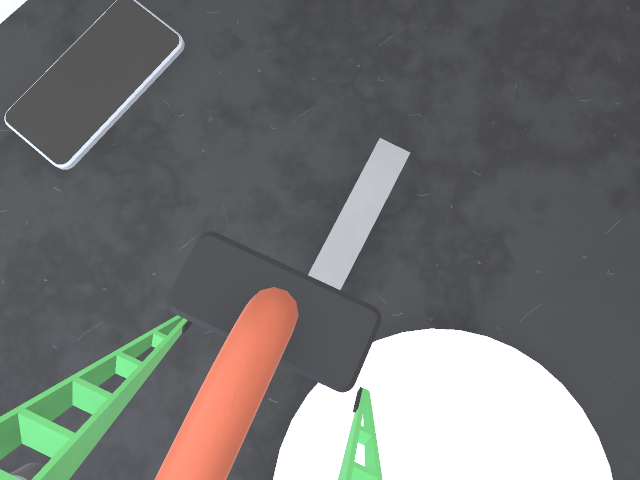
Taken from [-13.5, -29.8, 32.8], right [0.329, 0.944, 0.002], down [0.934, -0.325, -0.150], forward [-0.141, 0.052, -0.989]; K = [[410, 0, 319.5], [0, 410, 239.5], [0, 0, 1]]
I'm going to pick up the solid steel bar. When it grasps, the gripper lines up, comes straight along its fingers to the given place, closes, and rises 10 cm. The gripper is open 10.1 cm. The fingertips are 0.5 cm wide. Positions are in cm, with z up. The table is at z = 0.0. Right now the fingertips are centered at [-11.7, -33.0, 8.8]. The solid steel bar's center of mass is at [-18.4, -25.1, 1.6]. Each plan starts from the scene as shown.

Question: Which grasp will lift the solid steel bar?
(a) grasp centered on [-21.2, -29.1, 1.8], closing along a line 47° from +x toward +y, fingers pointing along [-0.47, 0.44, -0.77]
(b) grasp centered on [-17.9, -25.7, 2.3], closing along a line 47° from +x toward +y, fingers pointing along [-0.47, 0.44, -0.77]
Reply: (b)
